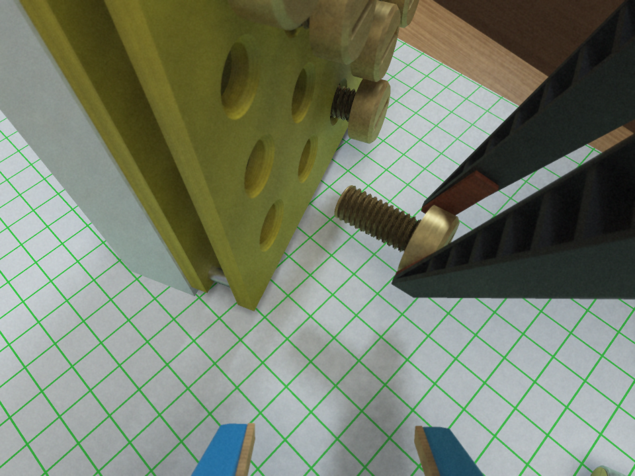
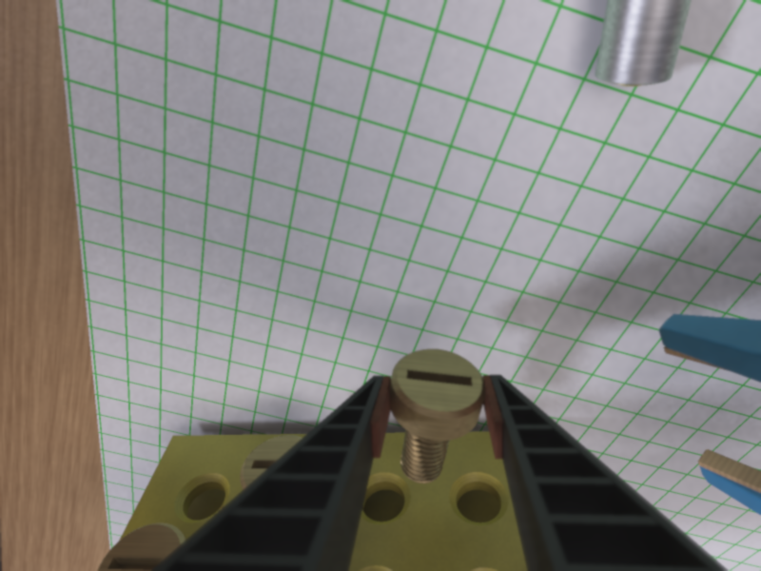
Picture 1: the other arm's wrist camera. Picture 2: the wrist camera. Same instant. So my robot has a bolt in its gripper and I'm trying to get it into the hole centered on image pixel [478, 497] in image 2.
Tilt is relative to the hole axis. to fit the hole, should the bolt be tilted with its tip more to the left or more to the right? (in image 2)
right
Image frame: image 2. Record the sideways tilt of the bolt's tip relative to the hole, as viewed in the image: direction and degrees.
Left, 11°
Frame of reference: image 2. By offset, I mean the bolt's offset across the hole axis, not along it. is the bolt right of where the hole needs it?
no
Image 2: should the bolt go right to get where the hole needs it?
yes
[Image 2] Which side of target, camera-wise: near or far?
Near.
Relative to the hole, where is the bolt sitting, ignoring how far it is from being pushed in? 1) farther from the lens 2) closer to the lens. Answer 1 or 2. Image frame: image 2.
2
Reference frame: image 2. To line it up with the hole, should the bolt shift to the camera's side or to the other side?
the other side
